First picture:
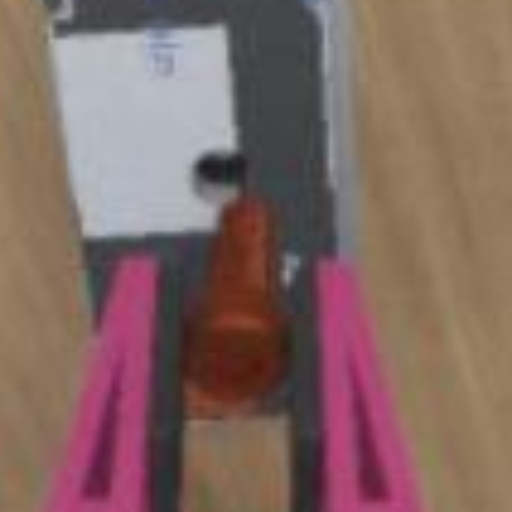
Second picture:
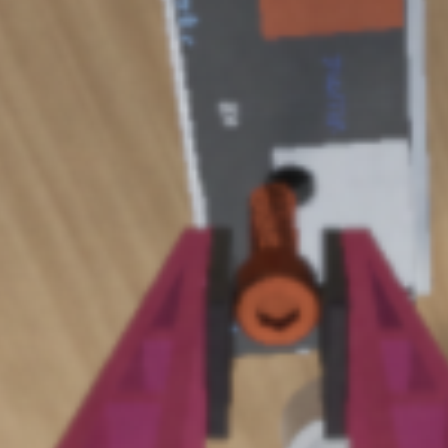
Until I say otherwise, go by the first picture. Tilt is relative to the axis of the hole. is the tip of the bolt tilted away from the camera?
no
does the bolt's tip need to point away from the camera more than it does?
yes
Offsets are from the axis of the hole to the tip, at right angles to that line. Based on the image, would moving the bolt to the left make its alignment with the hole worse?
No
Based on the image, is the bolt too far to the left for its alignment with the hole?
No
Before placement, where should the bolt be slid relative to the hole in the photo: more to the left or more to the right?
It should be slid more to the left.
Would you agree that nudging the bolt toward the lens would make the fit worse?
No
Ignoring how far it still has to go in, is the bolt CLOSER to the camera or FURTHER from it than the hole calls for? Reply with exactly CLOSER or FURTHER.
FURTHER
